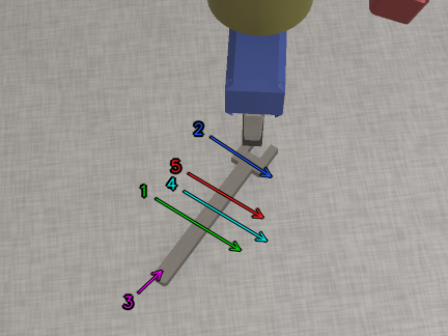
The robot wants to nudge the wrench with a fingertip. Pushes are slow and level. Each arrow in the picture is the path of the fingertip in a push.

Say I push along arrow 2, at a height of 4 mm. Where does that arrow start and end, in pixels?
From (210, 137) to (270, 176)

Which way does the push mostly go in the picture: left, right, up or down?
right

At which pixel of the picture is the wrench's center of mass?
(218, 202)

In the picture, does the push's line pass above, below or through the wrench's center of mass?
Above it

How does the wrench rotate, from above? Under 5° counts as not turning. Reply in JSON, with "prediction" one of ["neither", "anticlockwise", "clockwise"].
{"prediction": "clockwise"}
